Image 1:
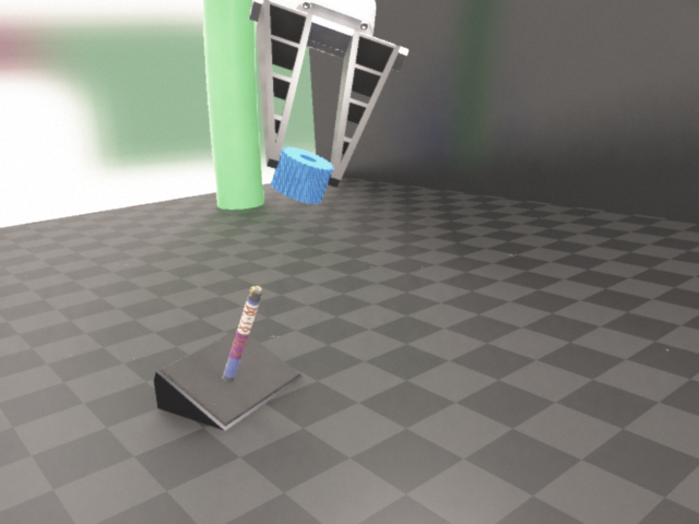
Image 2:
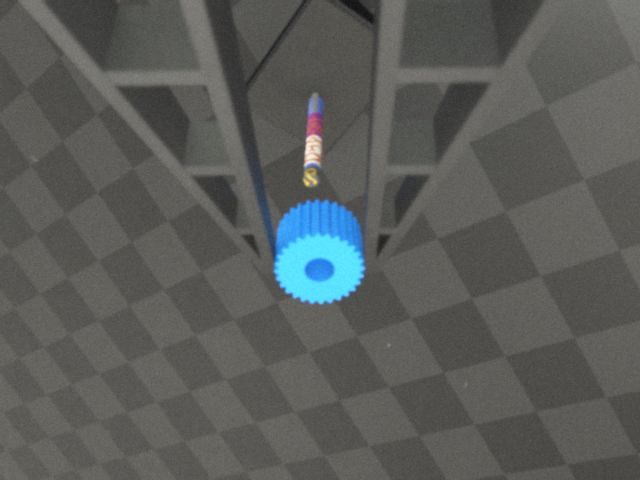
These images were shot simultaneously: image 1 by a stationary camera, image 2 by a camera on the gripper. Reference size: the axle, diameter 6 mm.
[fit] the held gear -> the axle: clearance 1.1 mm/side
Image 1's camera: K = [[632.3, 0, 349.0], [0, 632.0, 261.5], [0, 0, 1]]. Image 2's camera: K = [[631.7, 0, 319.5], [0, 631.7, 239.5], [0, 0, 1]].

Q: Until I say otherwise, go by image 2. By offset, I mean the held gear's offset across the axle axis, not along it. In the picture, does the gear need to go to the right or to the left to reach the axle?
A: It needs to go to the left.
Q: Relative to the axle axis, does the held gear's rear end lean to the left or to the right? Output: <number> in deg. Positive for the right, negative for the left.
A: 1.8
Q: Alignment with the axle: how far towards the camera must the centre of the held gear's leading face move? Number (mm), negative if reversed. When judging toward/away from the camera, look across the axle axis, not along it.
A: -16.5
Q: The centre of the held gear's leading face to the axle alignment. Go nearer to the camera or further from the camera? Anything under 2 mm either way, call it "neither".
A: further
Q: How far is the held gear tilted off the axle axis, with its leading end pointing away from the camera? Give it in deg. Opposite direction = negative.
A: 7.6
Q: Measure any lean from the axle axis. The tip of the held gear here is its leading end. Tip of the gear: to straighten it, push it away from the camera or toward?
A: Toward
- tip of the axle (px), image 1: (257, 288)
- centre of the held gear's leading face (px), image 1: (296, 191)
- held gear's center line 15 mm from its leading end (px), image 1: (307, 161)
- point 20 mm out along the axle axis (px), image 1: (268, 253)
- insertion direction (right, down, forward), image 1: [-0.33, 0.81, 0.48]
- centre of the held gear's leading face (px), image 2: (319, 234)
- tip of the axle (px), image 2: (311, 182)
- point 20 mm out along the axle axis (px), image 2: (309, 218)
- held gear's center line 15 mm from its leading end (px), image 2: (319, 266)
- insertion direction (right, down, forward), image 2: [0.03, -0.69, 0.73]
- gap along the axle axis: 45.2 mm
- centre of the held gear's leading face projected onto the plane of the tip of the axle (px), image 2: (322, 144)
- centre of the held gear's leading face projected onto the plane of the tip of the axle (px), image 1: (269, 272)
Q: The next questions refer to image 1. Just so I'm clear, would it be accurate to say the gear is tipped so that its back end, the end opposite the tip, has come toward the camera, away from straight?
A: No
